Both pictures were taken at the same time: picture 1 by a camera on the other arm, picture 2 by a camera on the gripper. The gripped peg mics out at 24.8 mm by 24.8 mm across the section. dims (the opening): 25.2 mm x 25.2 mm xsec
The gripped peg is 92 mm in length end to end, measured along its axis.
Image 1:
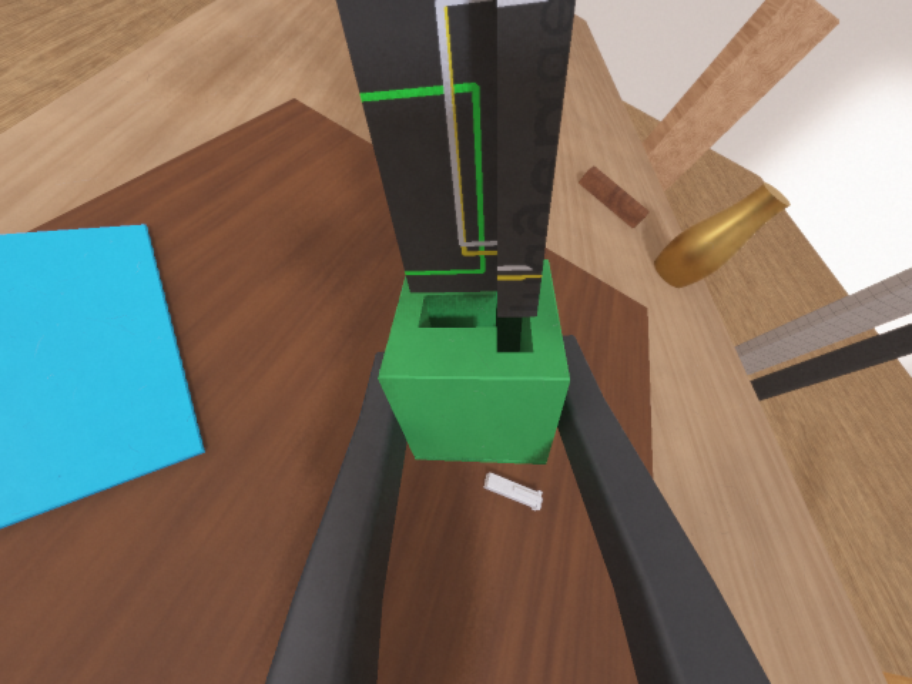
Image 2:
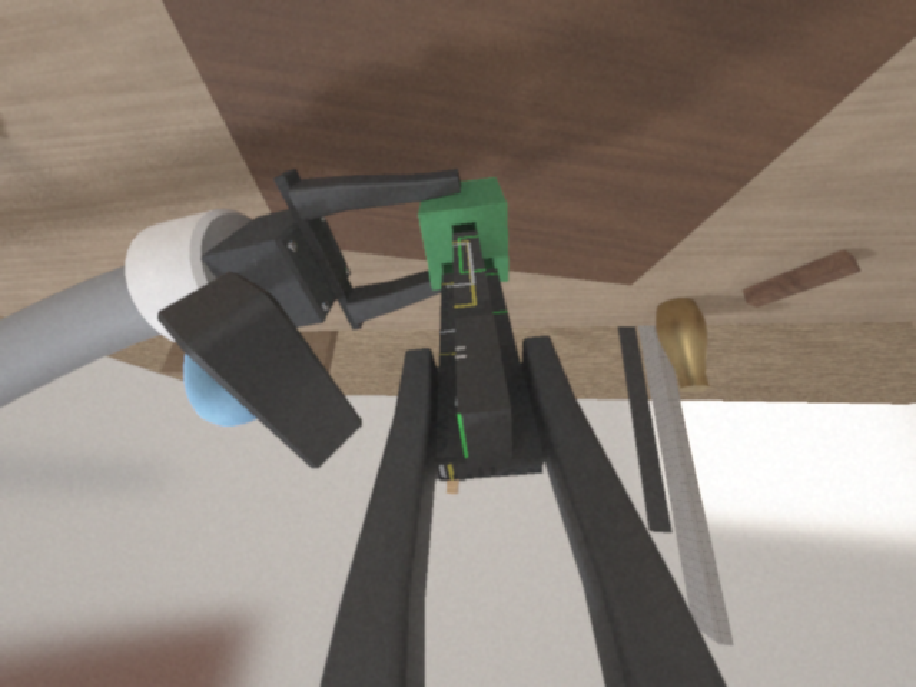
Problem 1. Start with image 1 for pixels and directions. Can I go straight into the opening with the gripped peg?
Yes. It's lined up and straight, so slide it straight in.
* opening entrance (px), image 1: (474, 310)
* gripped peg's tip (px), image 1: (471, 275)
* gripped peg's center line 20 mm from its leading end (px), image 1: (465, 180)
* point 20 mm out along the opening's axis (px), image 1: (468, 234)
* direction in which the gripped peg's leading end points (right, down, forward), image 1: [0.09, 0.67, 0.74]
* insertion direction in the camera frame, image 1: [0.09, 0.67, 0.74]
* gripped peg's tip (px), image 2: (468, 260)
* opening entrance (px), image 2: (466, 250)
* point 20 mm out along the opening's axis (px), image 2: (468, 270)
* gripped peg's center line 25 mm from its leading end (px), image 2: (471, 289)
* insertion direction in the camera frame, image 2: [-0.02, -0.61, 0.79]
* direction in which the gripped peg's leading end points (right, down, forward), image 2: [-0.02, -0.61, 0.79]
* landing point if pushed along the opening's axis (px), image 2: (466, 250)
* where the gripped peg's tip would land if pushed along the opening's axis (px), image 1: (474, 309)
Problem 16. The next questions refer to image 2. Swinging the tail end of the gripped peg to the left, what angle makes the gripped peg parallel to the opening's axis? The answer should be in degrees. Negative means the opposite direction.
0
